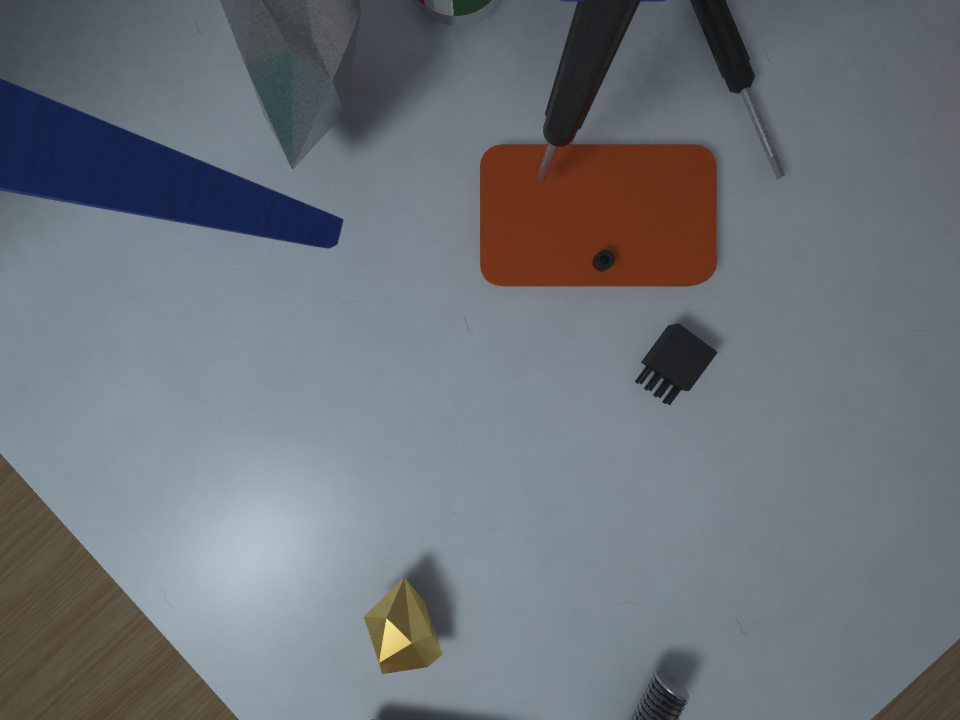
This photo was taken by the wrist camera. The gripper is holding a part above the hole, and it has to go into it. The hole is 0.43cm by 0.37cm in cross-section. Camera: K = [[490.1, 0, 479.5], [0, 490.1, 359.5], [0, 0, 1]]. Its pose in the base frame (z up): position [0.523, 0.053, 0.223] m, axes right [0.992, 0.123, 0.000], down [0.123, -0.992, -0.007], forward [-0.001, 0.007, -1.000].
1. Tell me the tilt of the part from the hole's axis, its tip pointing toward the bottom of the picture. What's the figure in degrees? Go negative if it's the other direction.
-1
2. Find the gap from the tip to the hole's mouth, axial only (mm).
8
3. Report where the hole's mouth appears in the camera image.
x=605, y=259
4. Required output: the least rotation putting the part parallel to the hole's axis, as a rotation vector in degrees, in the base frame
[-1, -1, 0]
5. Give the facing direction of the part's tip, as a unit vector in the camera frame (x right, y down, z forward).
[-0.01, -0.01, 1.00]
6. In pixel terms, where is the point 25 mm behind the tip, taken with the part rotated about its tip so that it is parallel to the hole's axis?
x=549, y=153
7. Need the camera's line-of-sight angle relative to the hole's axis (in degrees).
18
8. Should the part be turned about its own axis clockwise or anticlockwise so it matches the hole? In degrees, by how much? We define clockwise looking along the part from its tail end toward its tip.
0°
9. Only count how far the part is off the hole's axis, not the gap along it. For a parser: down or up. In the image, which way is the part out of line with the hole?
up
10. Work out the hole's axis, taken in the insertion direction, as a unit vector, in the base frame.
[0.00, 0.00, -1.00]
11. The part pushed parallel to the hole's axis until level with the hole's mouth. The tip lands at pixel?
x=538, y=186
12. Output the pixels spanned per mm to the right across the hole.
2.3
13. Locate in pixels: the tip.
x=540, y=179
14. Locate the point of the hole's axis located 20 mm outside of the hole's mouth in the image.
x=618, y=248
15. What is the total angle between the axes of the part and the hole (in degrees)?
1
